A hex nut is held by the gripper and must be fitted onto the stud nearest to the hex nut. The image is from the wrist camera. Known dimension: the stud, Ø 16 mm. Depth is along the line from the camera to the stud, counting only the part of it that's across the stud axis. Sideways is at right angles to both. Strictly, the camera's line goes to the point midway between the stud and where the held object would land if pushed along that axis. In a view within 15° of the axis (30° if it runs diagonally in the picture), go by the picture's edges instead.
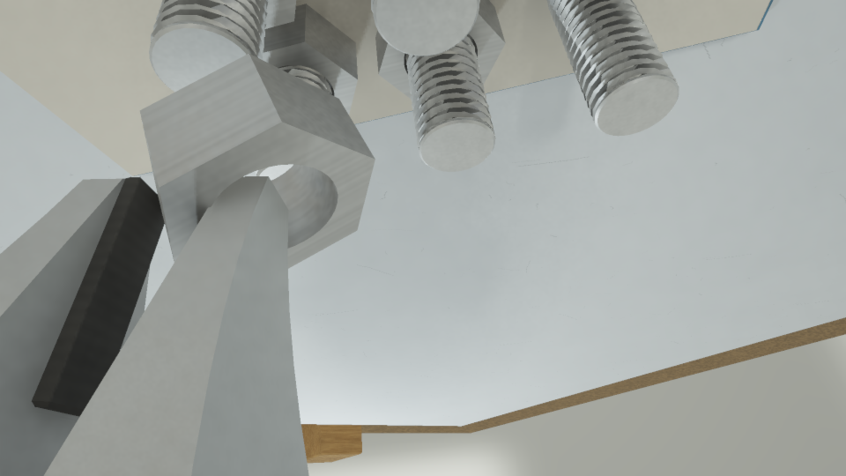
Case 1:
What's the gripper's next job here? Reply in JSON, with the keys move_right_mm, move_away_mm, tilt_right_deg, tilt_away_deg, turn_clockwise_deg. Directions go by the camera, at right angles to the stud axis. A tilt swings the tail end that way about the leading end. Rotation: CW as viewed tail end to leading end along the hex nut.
{"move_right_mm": -7.3, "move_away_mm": -0.2, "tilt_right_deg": -18, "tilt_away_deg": 11, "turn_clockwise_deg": 0}
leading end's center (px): (249, 145)
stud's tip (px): (205, 70)
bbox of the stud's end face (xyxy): [151, 28, 255, 105]
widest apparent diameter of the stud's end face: 108 px
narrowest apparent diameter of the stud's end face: 71 px
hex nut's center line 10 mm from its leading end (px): (268, 193)
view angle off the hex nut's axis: 42°
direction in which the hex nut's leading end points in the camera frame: [-0.45, -0.75, 0.49]
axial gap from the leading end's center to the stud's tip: 12.8 mm
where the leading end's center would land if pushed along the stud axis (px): (255, 84)
